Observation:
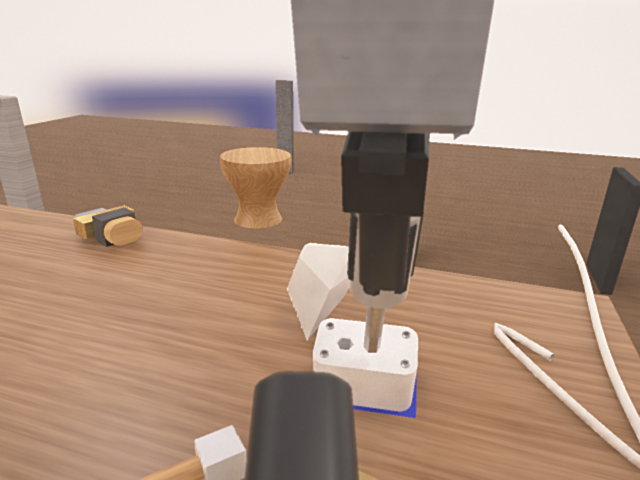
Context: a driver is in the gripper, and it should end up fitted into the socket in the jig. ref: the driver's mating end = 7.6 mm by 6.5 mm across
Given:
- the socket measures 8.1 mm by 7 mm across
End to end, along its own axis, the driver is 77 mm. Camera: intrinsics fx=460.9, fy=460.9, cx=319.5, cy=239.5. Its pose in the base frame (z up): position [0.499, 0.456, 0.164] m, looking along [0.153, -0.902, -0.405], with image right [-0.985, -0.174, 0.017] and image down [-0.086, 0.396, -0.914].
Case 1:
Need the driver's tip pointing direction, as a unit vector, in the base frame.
[0.03, -0.22, -0.97]

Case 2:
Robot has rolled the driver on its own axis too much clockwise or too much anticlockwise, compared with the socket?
anticlockwise

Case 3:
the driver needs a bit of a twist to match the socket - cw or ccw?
cw

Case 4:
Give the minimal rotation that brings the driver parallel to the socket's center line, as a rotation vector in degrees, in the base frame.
[-1, 2, 0]

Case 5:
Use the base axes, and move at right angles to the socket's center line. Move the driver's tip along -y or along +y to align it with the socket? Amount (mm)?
-y, 7.9 mm

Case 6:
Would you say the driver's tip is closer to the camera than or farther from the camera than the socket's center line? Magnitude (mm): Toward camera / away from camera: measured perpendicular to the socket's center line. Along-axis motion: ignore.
closer, 9.1 mm

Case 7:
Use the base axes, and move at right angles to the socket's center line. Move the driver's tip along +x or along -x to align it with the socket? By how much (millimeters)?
+x, 12.8 mm
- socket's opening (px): (345, 343)
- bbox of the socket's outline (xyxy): [337, 337, 353, 349]
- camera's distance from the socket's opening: 22.3 cm
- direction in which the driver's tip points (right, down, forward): [-0.01, 0.80, 0.60]
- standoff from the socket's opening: 8.8 mm
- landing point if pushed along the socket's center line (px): (370, 360)
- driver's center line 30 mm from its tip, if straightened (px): (374, 298)
